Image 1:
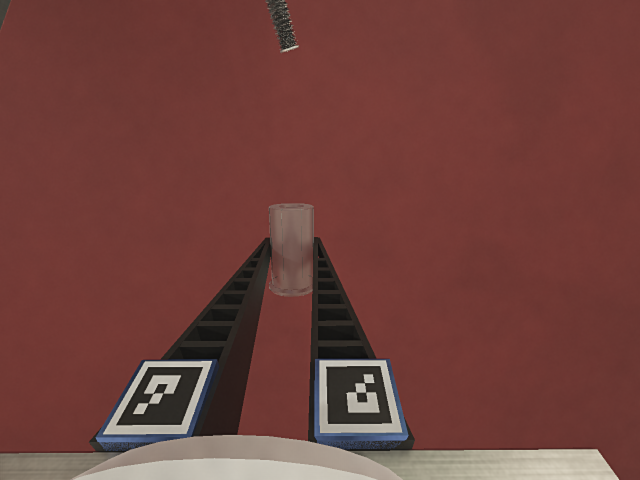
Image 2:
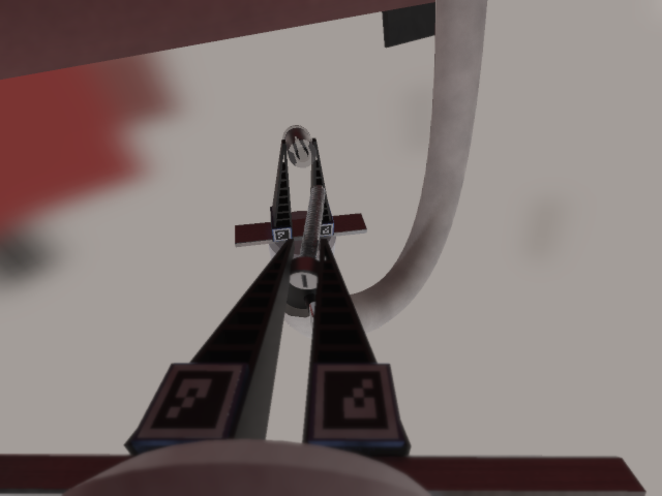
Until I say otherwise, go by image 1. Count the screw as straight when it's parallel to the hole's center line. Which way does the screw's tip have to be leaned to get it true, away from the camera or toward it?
Toward

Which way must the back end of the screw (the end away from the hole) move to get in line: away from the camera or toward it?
Away from the camera

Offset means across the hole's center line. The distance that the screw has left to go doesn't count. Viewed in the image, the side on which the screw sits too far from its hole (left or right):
Right

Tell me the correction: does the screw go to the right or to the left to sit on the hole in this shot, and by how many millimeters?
To the left, 0.9 millimeters

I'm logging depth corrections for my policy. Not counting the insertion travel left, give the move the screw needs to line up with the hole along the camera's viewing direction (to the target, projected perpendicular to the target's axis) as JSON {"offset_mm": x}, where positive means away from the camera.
{"offset_mm": 1.8}

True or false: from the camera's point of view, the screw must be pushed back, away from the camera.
True

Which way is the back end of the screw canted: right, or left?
It's canted left.

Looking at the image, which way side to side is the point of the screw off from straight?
Right

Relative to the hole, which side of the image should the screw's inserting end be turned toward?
Left
